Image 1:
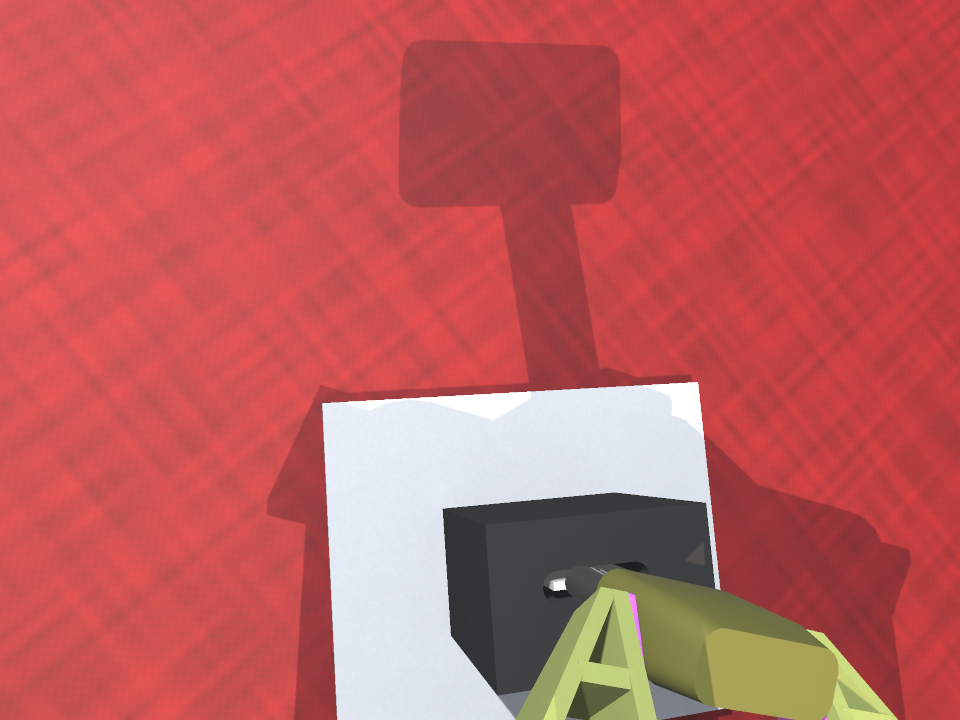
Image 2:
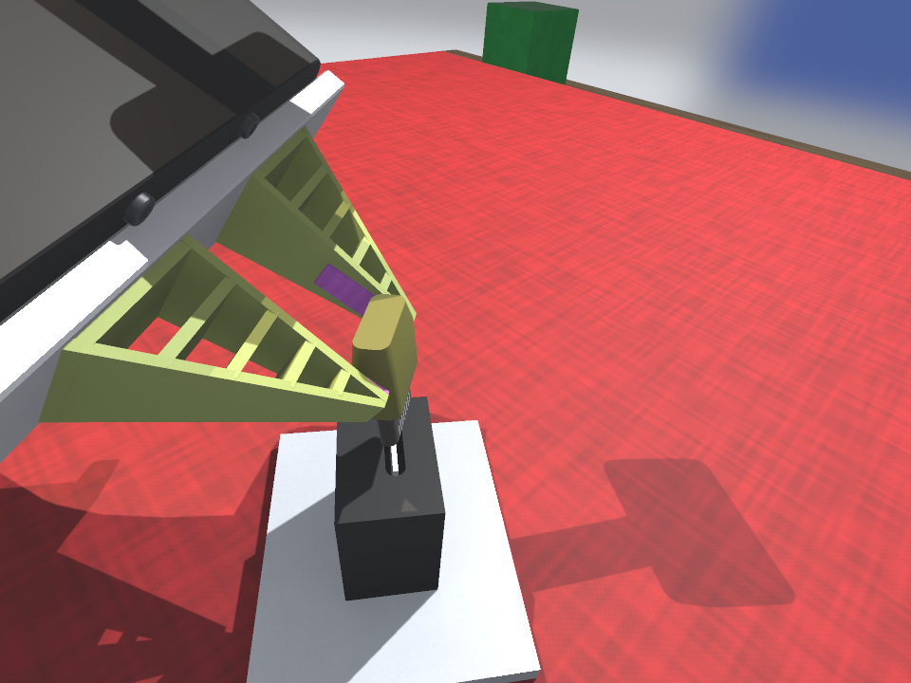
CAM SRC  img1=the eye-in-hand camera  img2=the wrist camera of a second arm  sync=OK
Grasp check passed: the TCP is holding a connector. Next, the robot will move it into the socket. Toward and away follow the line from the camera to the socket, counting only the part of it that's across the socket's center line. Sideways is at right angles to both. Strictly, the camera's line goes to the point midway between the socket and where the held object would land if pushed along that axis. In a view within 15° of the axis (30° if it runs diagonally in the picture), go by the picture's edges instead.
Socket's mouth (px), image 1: (597, 582)
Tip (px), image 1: (618, 589)
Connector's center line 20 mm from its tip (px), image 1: (703, 638)
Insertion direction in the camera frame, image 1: [-0.23, 0.13, 0.96]
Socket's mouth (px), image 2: (393, 447)
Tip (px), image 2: (396, 417)
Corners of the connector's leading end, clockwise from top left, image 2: (396, 390), (412, 392), (397, 447), (378, 445)
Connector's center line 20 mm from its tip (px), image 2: (386, 358)
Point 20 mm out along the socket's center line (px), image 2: (393, 389)
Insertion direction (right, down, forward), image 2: [-0.07, 0.78, 0.63]
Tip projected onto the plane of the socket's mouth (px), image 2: (396, 444)
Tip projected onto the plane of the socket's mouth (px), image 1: (592, 577)

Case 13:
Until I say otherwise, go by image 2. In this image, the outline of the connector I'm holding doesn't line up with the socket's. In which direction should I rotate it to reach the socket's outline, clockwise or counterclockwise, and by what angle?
Counterclockwise, 17.8°.

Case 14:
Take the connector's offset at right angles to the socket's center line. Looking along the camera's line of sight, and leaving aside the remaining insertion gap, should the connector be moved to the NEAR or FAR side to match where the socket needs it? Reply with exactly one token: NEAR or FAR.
NEAR

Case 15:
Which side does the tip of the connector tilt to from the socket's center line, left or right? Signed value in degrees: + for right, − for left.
5.8

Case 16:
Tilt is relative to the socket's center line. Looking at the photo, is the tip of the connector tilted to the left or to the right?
To the right.

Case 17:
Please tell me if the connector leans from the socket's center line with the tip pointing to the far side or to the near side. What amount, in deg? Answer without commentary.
3.9 deg to the far side

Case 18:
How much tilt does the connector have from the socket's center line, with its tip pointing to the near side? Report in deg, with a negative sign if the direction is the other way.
-3.9

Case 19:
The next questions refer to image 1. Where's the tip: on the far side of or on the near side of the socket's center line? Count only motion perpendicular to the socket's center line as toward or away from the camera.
Near side

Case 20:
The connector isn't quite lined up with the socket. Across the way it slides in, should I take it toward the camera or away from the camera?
away
